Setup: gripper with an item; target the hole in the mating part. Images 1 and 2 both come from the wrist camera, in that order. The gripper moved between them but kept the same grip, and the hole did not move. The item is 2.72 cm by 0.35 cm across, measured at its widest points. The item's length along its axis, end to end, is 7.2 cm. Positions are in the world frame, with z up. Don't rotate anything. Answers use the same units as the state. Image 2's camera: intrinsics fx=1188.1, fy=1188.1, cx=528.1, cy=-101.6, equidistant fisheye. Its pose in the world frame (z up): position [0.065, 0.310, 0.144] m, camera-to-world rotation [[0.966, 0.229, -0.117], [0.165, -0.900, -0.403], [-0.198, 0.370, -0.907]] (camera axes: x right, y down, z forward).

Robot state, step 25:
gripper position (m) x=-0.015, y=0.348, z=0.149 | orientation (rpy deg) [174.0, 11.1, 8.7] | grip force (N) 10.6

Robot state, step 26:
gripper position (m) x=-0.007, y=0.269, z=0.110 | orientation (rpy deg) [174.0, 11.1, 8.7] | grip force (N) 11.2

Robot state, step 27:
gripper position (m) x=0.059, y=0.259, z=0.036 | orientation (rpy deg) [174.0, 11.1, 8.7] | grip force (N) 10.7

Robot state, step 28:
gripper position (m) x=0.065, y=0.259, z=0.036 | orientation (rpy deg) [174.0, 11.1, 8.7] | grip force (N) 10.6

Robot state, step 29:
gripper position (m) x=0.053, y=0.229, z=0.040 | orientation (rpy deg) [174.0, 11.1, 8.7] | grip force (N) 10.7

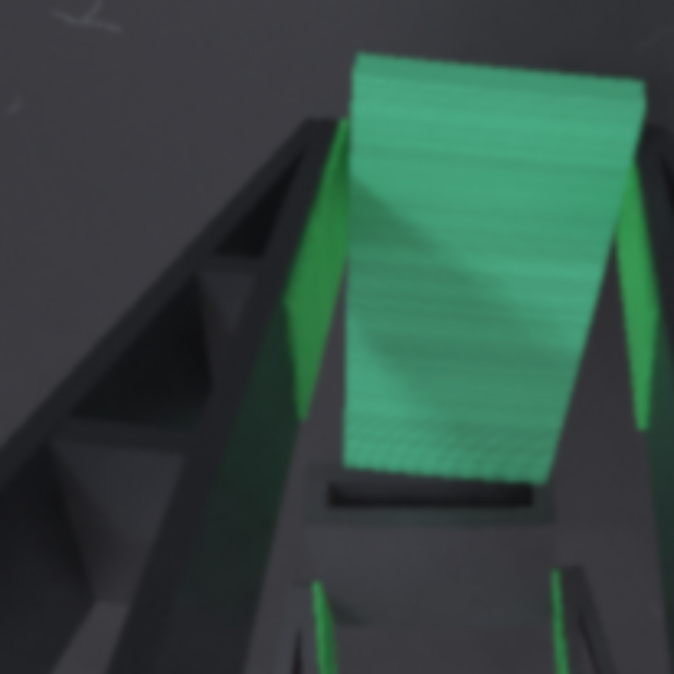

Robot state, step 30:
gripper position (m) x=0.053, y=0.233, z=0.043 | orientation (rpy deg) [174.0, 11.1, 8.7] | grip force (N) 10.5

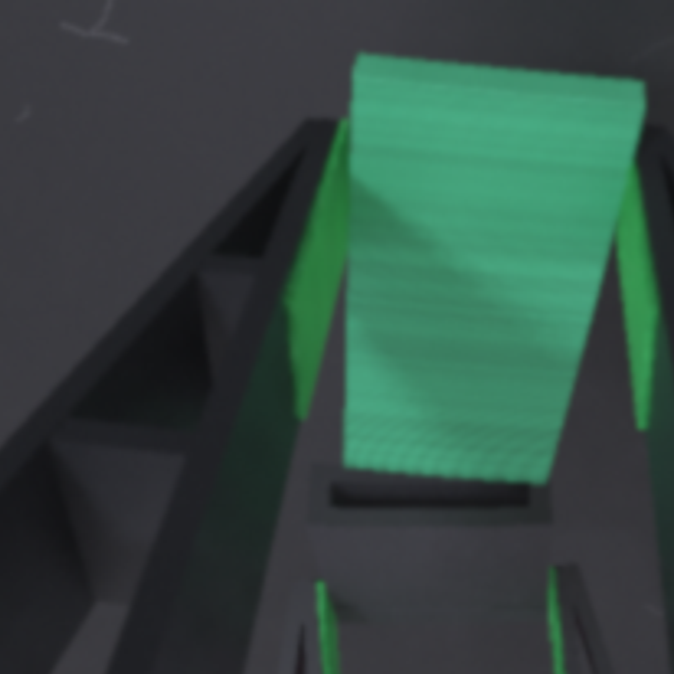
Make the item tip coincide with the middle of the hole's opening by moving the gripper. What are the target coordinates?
x=0.052, y=0.227, z=0.044
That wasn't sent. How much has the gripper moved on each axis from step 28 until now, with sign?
x=-0.012, y=-0.026, z=0.007
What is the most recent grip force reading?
10.5 N
